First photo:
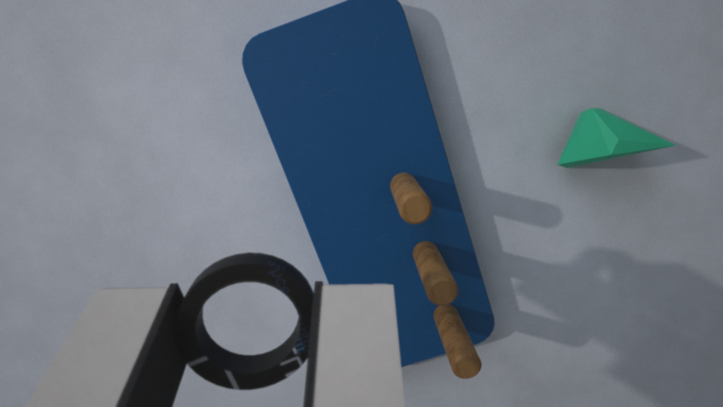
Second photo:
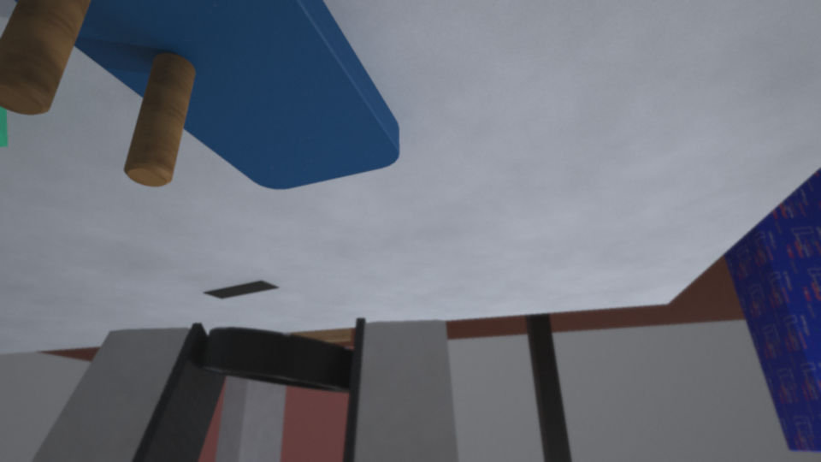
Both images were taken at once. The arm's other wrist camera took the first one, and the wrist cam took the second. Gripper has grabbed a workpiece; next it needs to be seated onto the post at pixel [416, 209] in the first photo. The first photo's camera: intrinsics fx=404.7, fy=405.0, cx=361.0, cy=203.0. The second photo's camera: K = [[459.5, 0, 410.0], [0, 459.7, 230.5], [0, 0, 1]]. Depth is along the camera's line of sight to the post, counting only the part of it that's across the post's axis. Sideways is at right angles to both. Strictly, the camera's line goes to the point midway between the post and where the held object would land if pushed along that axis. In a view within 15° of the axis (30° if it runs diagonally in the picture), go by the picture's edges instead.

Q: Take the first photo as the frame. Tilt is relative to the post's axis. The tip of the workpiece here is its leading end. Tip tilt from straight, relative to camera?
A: 2° away from the camera.
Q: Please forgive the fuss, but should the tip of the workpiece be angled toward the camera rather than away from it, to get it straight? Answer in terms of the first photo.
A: Yes
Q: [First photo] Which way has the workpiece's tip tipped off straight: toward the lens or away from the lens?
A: Away from the lens, by 2°.
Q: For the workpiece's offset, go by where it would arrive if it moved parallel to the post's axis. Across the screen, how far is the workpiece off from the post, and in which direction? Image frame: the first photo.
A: 39.8 mm to the left
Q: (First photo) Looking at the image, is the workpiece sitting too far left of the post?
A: Yes
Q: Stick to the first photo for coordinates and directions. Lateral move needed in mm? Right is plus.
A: 39.8 mm
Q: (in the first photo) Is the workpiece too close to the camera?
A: No.
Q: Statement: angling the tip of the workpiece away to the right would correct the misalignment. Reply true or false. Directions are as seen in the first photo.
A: true
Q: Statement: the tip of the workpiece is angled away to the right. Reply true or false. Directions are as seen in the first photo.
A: false
